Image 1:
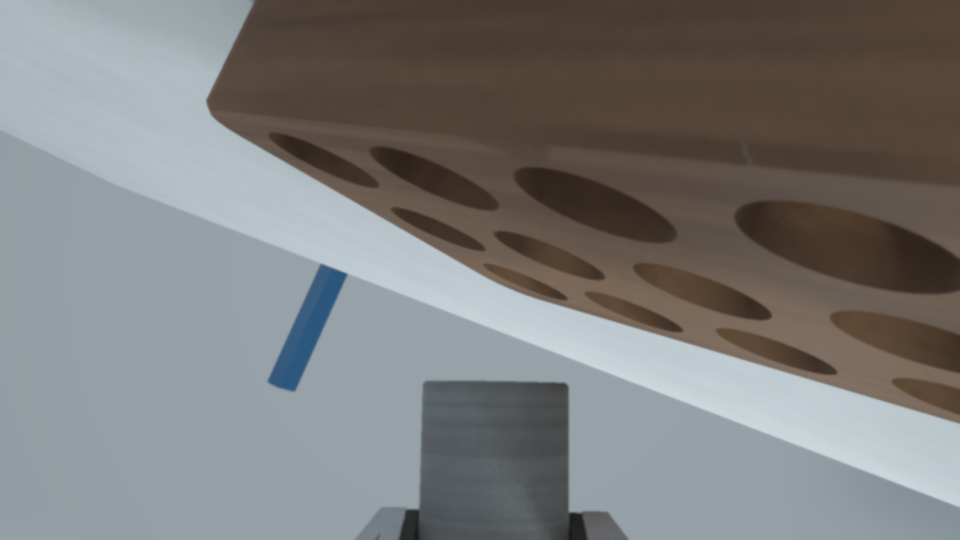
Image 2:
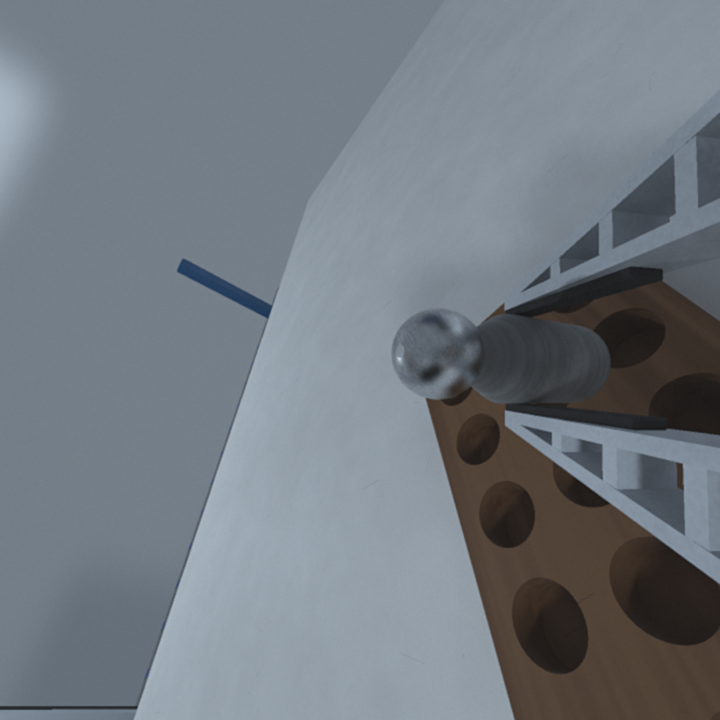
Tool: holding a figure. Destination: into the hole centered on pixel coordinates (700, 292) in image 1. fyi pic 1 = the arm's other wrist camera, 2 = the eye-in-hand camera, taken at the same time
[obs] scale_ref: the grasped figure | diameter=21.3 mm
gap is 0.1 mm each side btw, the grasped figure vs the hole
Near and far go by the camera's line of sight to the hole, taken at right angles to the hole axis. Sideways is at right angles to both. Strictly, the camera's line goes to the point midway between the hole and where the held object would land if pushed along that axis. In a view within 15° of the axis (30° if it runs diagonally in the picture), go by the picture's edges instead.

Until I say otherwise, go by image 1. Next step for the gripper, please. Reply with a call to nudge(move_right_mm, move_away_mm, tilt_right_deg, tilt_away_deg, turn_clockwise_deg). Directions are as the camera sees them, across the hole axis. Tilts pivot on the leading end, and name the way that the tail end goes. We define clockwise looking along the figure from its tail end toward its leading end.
nudge(22.9, 5.0, -22, -2, 0)
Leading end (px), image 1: (495, 381)
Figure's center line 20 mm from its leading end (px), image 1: (493, 524)
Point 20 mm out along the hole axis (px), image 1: (652, 416)
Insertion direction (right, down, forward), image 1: [0.39, -0.91, 0.13]
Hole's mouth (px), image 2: (588, 469)
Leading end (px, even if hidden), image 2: (569, 363)
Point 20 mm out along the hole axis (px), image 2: (550, 448)
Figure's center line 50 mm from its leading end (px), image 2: (429, 353)
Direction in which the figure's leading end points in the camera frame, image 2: [0.87, 0.05, 0.50]
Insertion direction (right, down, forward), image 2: [0.80, 0.42, 0.44]
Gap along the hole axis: 24 mm
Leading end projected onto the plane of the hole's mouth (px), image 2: (612, 396)
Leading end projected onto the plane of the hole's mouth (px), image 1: (558, 230)
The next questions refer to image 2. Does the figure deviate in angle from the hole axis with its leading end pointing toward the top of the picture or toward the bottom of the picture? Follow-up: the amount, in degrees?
Up, 19 degrees
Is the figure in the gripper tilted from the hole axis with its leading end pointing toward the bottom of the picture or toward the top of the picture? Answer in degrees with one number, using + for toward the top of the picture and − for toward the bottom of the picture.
19
